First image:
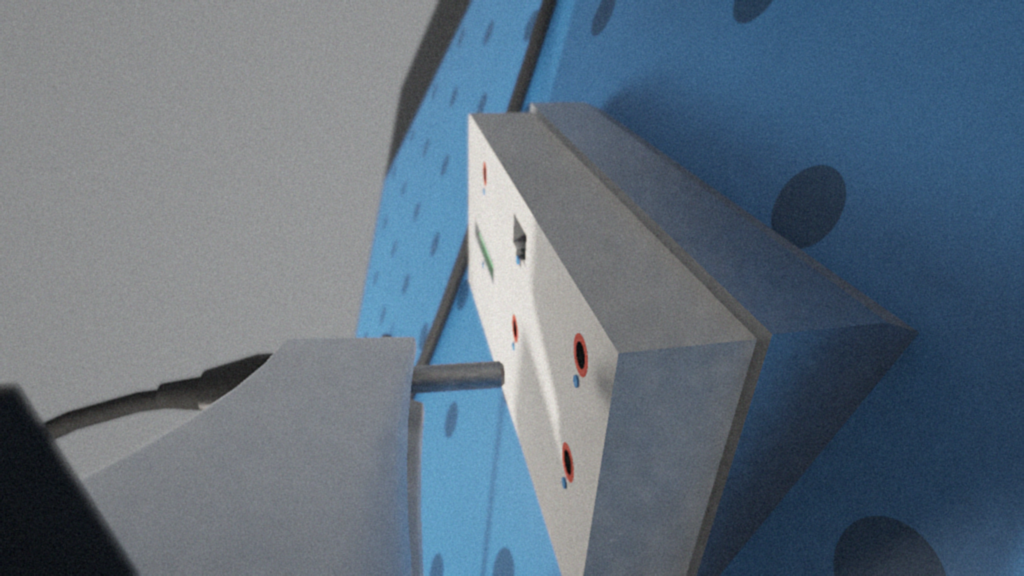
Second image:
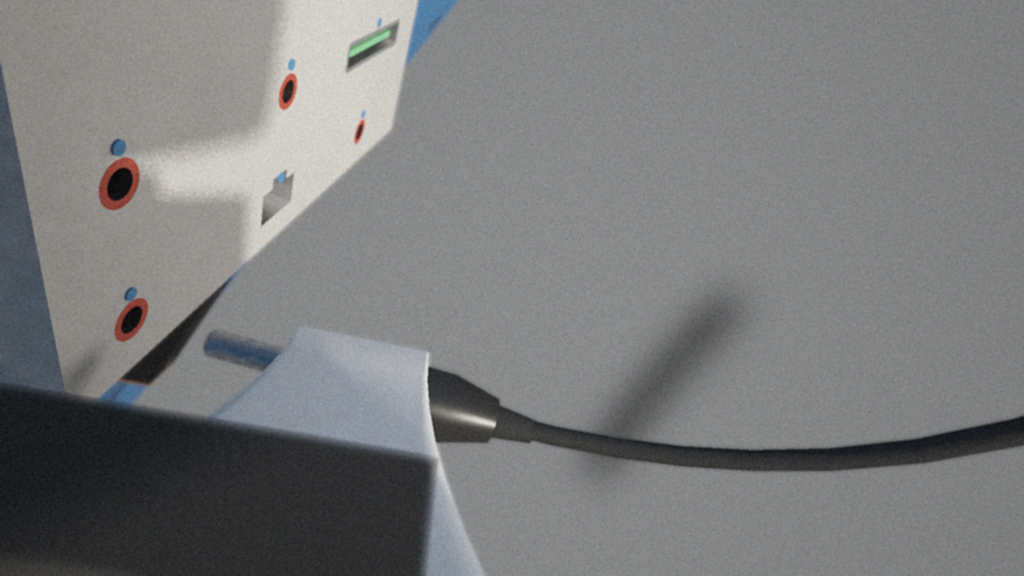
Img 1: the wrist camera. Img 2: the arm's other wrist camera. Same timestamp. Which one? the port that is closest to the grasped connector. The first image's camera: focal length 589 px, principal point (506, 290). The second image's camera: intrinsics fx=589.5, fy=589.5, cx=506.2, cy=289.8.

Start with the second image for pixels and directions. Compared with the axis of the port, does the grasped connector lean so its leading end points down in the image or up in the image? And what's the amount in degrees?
5 deg down
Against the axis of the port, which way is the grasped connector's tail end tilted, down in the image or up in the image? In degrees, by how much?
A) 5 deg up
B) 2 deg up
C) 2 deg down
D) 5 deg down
A
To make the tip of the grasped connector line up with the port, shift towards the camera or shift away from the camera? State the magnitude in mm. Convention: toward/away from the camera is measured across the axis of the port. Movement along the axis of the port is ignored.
1.6 mm away
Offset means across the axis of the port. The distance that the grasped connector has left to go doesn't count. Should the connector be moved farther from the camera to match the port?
Yes
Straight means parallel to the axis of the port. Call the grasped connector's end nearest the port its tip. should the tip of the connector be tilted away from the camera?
yes
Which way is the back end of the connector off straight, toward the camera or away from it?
Away from the camera, by 2°.
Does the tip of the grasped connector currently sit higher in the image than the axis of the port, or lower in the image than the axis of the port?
Higher
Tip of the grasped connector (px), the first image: (504, 374)
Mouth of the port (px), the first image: (580, 355)
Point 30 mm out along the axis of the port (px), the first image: (375, 375)
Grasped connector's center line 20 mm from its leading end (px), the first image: (365, 382)
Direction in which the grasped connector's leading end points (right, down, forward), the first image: [0.99, -0.05, 0.10]
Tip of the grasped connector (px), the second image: (208, 341)
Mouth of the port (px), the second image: (131, 319)
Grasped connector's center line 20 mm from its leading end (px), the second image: (347, 380)
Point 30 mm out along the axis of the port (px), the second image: (330, 395)
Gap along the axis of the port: 11.7 mm
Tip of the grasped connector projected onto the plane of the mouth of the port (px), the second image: (129, 311)
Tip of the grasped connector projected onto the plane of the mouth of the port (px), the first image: (580, 366)
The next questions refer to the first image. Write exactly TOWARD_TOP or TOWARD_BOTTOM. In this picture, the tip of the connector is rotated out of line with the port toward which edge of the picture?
TOWARD_BOTTOM
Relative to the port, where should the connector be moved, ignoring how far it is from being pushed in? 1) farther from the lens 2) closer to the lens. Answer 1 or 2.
2
